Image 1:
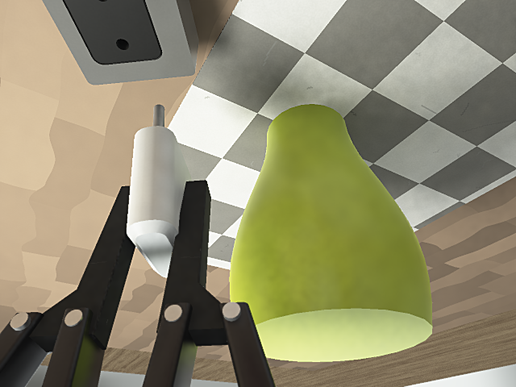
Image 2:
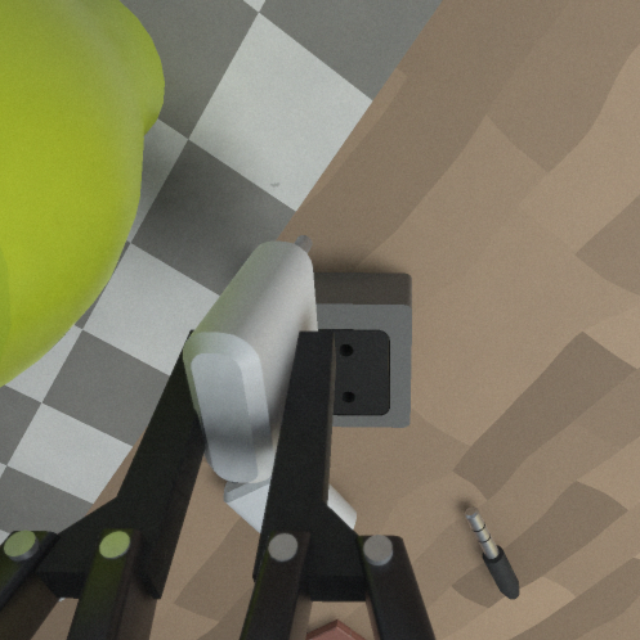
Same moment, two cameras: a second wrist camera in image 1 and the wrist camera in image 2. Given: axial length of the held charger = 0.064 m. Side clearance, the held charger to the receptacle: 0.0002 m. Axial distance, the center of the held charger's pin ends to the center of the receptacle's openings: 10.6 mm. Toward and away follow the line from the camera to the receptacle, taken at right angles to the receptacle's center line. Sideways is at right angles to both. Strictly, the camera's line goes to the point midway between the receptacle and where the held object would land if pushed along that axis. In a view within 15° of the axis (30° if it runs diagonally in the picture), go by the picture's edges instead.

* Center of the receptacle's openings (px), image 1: x=112, y=21
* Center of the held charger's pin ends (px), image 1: x=165, y=124
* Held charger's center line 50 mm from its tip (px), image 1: x=164, y=222
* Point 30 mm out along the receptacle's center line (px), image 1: x=93, y=73
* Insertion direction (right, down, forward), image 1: [-0.01, -0.81, 0.58]
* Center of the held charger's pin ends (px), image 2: x=307, y=273
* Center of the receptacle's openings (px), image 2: x=347, y=374
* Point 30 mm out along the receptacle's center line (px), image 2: x=338, y=435
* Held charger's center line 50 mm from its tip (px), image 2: x=249, y=380
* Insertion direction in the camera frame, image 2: [0.01, -0.55, 0.83]
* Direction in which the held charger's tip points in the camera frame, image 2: [0.12, -0.55, 0.83]
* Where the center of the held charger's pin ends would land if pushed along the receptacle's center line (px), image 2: x=312, y=257
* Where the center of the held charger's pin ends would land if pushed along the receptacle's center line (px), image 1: x=168, y=107
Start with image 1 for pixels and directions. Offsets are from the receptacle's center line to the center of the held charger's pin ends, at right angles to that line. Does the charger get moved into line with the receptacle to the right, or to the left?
left
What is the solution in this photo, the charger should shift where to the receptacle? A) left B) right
A
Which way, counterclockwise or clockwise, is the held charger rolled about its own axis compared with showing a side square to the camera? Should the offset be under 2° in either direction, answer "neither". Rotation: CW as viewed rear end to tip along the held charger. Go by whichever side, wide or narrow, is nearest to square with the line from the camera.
Counterclockwise
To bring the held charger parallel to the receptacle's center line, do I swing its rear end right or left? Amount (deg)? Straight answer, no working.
Left, 5°
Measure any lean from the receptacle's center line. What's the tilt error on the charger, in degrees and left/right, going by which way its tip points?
5° left
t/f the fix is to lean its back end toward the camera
false
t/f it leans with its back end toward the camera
true
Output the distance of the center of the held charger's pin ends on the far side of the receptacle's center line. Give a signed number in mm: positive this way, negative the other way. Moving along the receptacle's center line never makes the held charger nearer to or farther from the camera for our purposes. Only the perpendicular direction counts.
32.4
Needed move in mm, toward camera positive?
32.4 mm
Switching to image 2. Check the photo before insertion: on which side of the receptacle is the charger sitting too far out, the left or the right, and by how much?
The left, 17.7 mm
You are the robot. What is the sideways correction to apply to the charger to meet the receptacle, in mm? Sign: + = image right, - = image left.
+17.7 mm
